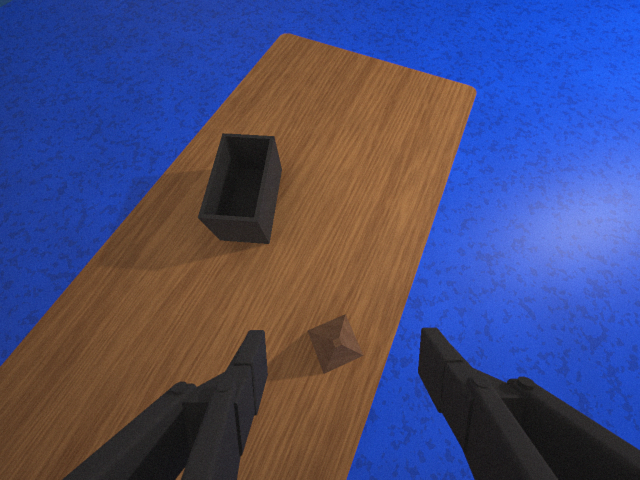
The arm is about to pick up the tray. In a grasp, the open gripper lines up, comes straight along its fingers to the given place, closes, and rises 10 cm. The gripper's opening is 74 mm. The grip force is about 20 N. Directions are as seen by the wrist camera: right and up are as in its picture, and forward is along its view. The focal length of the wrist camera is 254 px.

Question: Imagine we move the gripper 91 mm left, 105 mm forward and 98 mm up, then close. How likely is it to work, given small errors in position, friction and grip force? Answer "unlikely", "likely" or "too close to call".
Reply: too close to call

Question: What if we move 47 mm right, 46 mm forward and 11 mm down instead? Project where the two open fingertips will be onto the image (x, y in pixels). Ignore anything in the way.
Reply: (351, 338) and (462, 337)

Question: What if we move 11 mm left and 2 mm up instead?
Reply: (243, 349) and (395, 347)

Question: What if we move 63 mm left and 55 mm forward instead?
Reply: (192, 318) and (298, 316)

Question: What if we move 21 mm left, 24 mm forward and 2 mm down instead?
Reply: (238, 338) and (366, 336)
